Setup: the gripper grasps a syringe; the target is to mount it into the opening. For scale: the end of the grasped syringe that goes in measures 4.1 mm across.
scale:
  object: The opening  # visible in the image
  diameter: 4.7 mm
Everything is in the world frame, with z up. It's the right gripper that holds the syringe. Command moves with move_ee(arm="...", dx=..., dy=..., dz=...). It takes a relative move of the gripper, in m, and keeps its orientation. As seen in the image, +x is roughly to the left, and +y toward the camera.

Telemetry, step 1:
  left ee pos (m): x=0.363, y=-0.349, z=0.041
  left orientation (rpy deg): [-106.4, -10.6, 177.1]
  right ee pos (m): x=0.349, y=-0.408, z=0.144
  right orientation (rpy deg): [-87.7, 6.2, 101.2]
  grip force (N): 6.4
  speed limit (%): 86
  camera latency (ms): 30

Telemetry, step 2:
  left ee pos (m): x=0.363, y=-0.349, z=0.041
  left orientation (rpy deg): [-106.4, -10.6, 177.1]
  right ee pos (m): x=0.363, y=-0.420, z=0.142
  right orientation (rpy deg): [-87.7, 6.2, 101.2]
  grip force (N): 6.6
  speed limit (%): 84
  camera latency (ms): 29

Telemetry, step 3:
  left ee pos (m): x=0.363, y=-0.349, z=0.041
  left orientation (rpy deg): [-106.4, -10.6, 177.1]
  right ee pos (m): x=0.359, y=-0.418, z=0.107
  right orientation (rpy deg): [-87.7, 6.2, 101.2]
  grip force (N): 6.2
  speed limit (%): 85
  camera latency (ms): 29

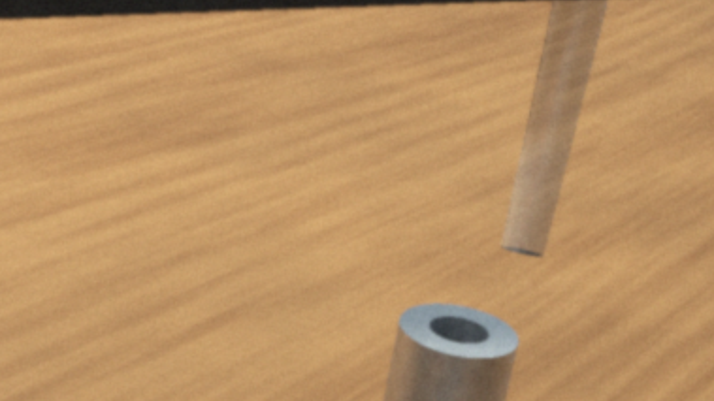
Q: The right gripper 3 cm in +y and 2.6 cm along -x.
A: move_ee(arm="right", dx=-0.026, dy=0.030, dz=0.000)
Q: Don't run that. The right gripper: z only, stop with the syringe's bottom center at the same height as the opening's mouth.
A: move_ee(arm="right", dx=0.000, dy=0.000, dz=-0.008)
